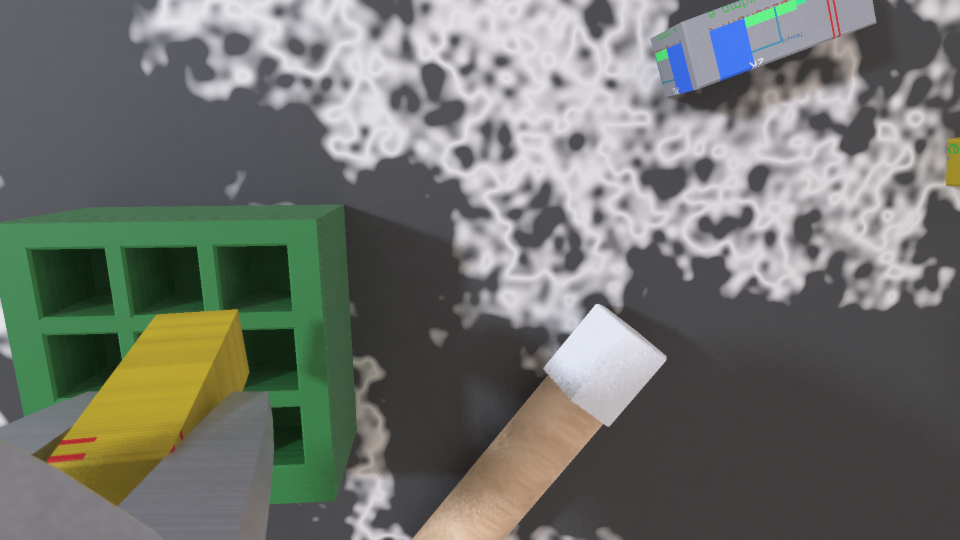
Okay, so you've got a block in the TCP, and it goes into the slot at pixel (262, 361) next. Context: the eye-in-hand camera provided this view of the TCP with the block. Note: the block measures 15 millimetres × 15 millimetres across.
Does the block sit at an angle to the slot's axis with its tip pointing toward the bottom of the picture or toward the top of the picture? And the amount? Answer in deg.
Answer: 11.6° up
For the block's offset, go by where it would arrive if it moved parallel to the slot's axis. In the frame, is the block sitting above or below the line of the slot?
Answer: Above
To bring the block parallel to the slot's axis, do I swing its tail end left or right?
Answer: Left
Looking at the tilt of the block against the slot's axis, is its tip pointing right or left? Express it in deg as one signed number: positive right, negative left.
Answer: -6.3
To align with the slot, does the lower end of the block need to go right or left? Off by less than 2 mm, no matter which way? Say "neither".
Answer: Right
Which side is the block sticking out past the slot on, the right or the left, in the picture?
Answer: left
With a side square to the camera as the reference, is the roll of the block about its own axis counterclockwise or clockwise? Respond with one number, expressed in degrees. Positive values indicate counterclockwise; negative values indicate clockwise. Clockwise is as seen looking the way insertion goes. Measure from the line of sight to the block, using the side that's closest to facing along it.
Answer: 31.7
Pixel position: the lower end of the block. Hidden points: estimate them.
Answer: [205, 342]
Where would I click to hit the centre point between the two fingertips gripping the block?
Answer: [183, 403]
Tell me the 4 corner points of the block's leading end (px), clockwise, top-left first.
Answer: [163, 315], [235, 311], [245, 366], [177, 372]
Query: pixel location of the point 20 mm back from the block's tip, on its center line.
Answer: [173, 403]
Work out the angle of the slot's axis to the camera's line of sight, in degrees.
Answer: 27.6
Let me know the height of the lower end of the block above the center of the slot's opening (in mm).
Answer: 21.2
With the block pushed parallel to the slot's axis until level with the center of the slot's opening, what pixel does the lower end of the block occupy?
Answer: [242, 312]
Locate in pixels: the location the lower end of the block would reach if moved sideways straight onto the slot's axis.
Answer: [229, 400]
